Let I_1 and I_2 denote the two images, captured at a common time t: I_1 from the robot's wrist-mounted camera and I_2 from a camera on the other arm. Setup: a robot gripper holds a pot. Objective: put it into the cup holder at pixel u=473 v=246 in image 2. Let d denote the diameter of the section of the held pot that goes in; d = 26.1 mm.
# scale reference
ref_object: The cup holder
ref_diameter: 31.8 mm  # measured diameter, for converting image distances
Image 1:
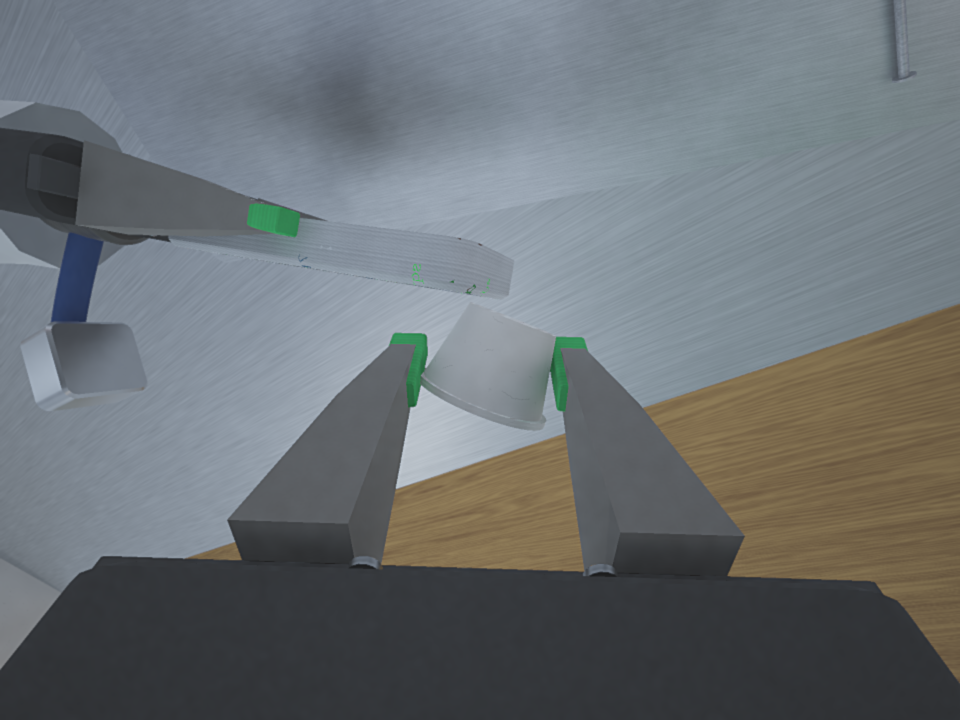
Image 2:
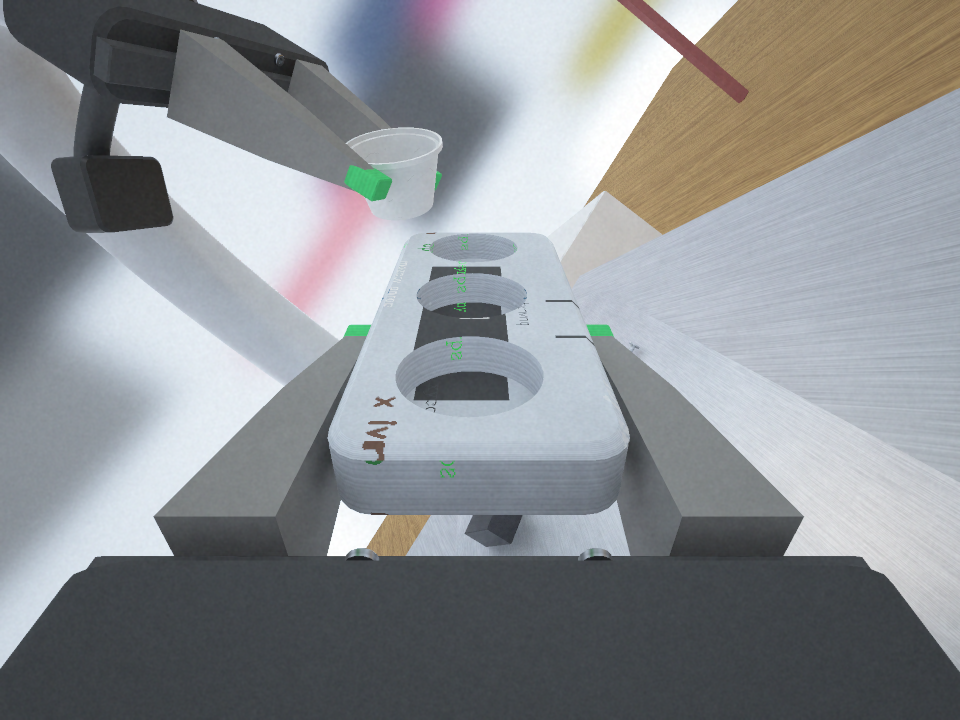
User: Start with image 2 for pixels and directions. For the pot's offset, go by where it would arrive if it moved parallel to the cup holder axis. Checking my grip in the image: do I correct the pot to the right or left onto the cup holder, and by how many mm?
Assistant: Right, 26.8 mm
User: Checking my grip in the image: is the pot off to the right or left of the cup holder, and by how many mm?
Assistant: Left, 26.8 mm
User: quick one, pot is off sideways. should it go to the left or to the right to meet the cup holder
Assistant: to the right
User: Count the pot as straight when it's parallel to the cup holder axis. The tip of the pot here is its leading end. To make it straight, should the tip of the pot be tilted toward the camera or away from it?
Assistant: The tip should be tilted 11° toward the camera.
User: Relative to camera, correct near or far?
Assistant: Near
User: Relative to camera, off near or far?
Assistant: Far
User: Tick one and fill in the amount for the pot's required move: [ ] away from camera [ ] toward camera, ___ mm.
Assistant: Toward camera, 40.4 mm
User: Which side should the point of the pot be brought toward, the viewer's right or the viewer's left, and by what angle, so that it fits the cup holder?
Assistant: The viewer's left, 4°
